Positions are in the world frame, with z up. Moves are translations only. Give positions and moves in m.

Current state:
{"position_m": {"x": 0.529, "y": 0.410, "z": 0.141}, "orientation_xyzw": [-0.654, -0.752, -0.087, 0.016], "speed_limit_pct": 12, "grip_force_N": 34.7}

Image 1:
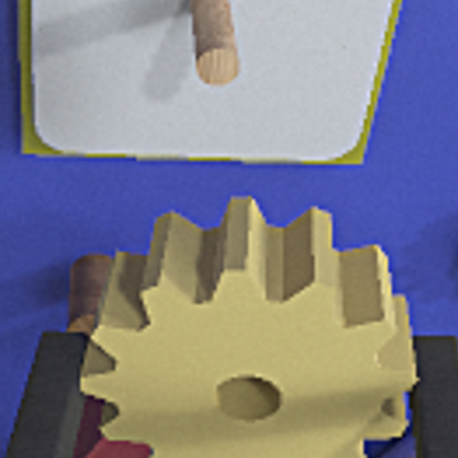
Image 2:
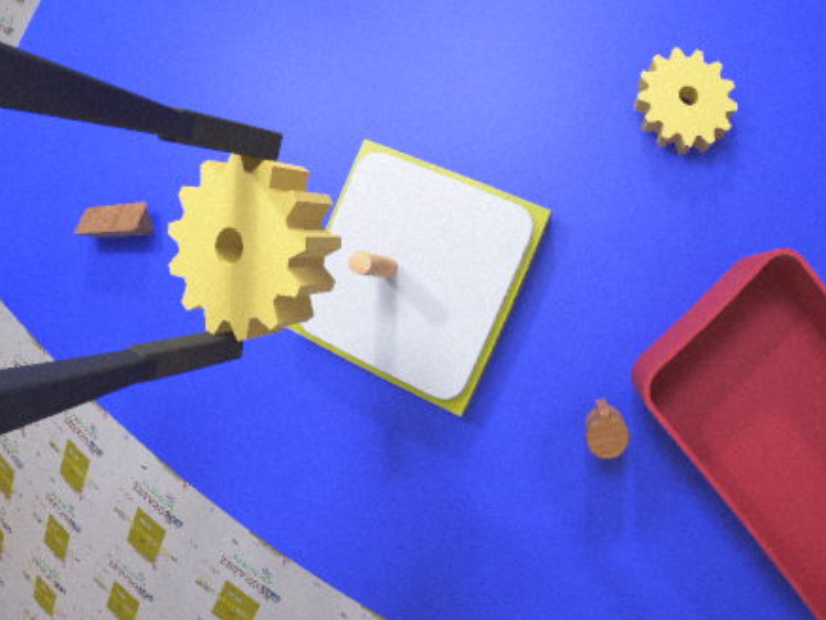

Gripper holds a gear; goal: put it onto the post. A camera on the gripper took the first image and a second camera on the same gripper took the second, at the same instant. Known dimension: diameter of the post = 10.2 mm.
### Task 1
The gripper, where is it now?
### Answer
{"x": 0.529, "y": 0.410, "z": 0.141}
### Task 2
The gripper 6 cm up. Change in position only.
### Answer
{"x": 0.000, "y": 0.000, "z": 0.060}
